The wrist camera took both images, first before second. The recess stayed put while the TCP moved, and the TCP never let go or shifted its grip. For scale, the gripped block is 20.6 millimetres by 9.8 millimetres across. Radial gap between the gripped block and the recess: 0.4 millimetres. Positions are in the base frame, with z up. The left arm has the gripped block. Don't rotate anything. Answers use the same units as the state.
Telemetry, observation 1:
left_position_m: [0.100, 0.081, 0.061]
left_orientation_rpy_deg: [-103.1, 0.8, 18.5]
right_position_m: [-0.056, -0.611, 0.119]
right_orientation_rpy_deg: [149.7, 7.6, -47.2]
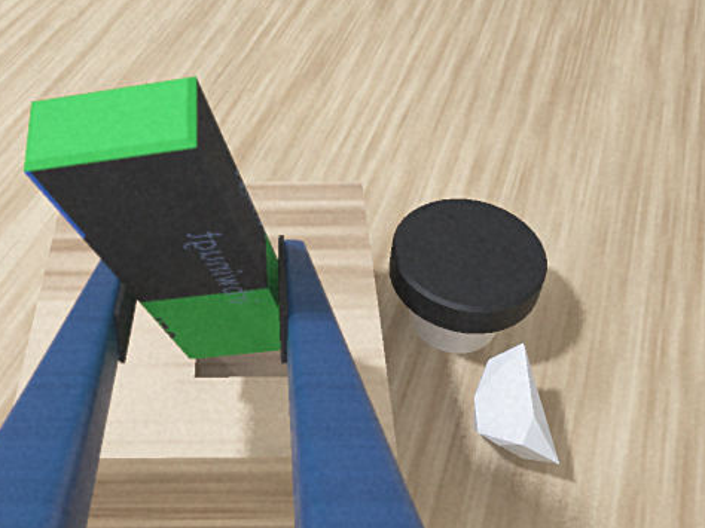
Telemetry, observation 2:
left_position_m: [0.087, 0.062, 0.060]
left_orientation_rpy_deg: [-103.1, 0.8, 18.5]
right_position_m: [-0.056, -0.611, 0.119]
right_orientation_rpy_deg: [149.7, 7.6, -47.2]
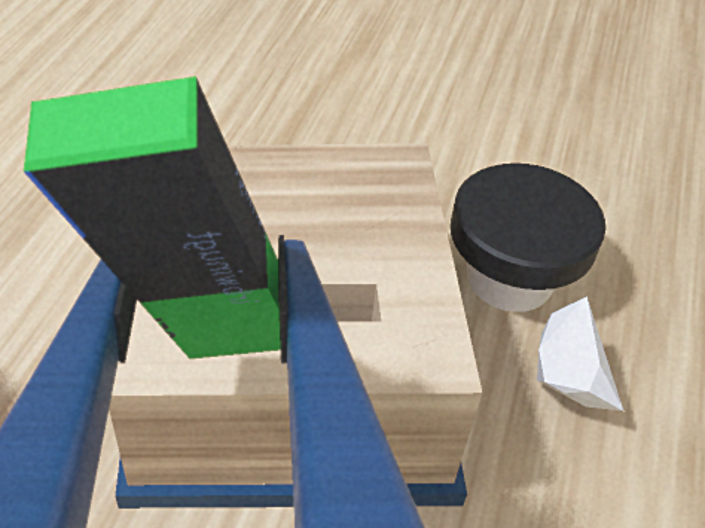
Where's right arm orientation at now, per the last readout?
[149.7, 7.6, -47.2]
